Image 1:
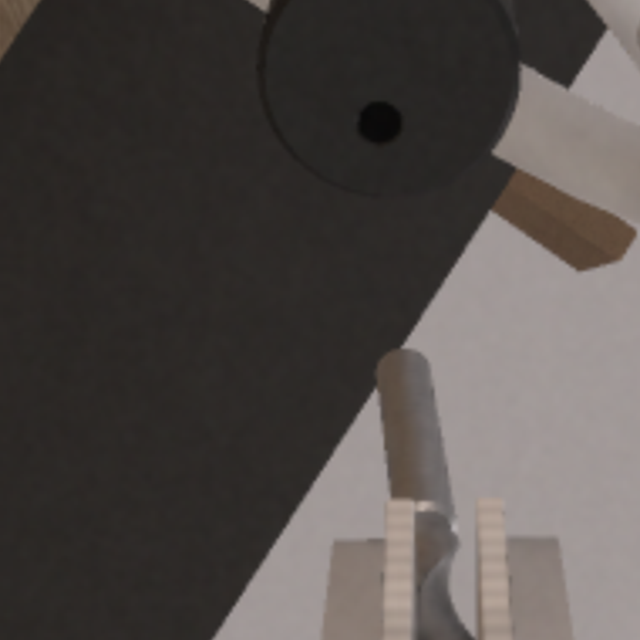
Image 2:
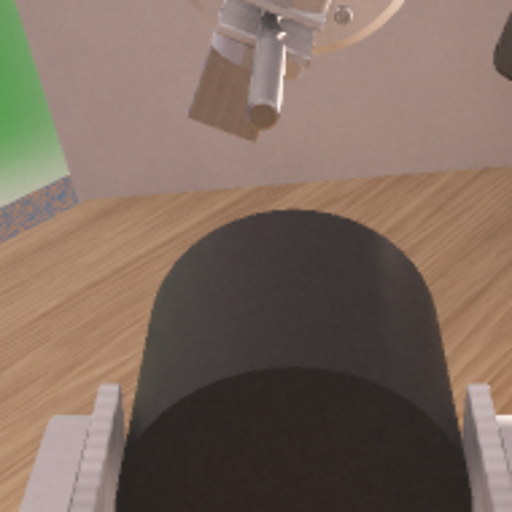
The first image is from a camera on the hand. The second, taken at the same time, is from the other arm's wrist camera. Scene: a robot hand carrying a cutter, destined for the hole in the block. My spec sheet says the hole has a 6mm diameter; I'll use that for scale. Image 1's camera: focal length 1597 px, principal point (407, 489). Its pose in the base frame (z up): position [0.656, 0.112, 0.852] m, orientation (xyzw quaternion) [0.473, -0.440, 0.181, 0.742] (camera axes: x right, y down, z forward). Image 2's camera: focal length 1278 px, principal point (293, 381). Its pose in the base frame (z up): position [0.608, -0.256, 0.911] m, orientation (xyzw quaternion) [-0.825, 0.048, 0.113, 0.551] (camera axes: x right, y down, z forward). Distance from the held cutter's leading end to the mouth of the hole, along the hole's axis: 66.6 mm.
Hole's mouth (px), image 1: (379, 124)
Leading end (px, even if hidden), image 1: (402, 369)
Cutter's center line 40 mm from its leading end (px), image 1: (437, 608)
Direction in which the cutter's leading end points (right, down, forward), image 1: [-0.08, -0.57, 0.82]
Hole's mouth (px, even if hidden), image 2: (242, 332)
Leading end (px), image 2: (262, 116)
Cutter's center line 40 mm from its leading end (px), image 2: (273, 27)
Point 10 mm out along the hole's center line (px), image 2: (244, 294)
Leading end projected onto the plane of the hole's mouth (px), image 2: (251, 304)
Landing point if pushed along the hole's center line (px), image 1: (408, 124)
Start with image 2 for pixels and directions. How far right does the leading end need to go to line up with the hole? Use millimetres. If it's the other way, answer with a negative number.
-1
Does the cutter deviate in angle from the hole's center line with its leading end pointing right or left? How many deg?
Left, 1.4°
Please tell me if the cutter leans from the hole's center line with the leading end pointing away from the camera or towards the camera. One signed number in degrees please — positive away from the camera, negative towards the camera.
4.8
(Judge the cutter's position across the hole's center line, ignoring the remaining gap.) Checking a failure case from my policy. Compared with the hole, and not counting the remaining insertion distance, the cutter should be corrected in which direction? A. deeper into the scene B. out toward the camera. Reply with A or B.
A
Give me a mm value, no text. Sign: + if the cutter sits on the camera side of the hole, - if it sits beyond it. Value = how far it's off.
4
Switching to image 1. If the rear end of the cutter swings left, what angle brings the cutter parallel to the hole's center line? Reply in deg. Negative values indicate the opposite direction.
5.0
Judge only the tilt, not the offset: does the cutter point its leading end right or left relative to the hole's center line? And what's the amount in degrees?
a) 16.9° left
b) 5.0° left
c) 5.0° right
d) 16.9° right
b
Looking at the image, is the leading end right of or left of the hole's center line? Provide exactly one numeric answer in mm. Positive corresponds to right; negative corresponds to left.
4
